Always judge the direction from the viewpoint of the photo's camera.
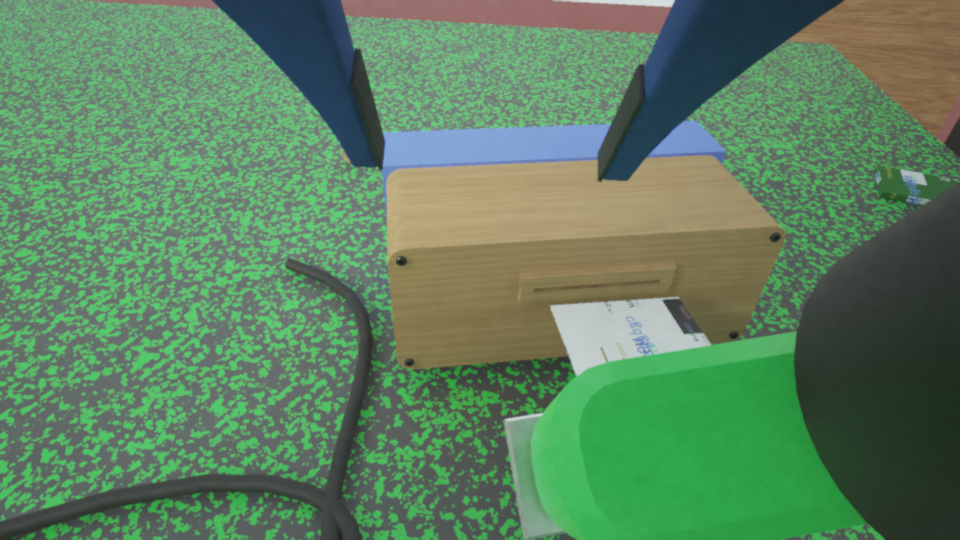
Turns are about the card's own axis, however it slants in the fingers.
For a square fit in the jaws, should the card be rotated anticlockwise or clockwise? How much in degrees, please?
anticlockwise, 6°
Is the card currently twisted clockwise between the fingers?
yes
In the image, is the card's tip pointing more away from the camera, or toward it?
away
